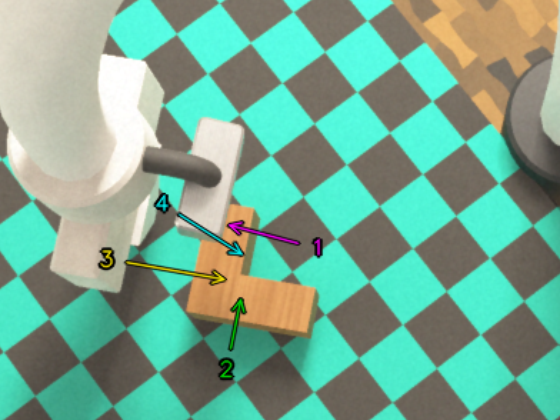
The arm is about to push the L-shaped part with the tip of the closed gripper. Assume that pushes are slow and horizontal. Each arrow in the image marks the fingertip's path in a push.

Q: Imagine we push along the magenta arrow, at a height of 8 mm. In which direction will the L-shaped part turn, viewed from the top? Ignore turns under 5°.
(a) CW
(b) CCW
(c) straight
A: b
